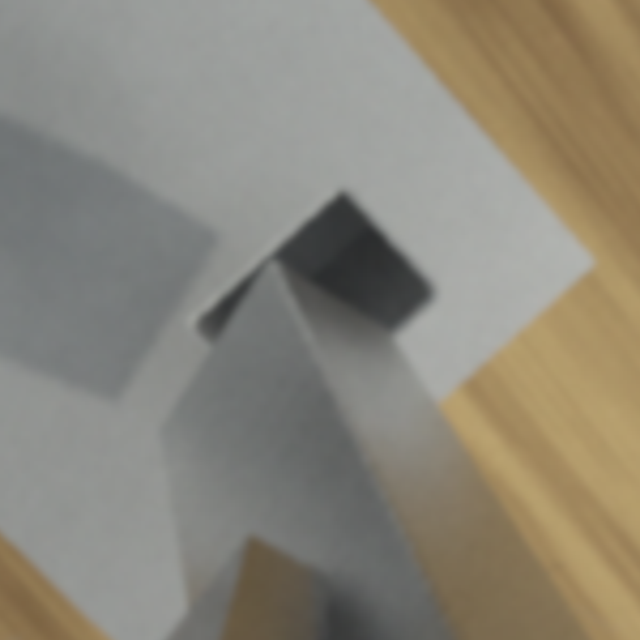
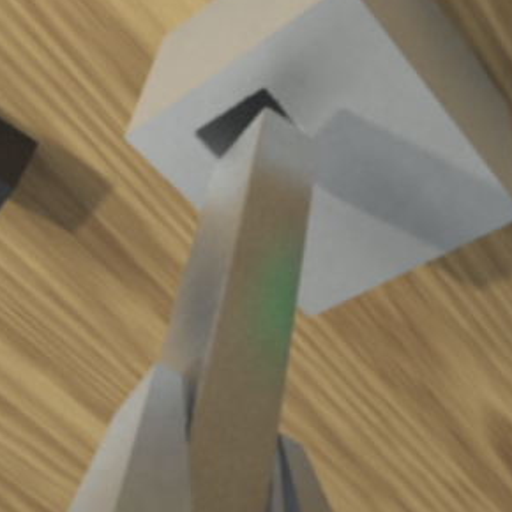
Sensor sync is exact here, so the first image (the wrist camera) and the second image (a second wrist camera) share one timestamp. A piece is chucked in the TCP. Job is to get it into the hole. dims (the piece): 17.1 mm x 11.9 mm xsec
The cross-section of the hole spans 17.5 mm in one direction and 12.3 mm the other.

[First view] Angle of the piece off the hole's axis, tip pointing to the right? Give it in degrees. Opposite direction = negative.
-1
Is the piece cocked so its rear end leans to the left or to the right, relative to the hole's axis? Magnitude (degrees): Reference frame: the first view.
right, 1 degree
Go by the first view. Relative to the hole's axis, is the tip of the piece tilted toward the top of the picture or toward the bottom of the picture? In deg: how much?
up, 1 degree
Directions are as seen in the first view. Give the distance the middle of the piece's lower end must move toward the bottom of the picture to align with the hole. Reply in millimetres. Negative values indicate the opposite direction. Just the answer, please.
-3.5
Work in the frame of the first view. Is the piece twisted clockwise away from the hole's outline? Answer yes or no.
No
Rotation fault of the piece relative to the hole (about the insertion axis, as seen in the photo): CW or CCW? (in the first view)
CCW
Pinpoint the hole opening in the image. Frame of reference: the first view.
(314, 309)
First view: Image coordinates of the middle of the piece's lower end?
(274, 381)
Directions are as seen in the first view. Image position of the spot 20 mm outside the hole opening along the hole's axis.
(341, 362)
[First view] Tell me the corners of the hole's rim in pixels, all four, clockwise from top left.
(190, 325), (343, 188), (437, 293), (287, 427)
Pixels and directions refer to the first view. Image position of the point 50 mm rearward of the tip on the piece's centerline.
(358, 597)
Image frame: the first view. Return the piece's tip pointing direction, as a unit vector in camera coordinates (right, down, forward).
[-0.19, -0.23, 0.95]
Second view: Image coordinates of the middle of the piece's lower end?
(266, 154)
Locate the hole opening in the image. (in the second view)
(248, 133)
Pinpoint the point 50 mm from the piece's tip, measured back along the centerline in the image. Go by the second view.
(221, 359)
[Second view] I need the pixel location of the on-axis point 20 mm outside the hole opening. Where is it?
(234, 198)
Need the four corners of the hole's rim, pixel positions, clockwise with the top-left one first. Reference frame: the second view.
(194, 133), (263, 87), (304, 133), (235, 176)
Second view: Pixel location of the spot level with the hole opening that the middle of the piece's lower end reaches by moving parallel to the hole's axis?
(272, 120)
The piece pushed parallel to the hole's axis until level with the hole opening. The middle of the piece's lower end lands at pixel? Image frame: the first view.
(263, 351)
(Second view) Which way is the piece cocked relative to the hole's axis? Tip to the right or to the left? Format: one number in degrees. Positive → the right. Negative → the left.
1
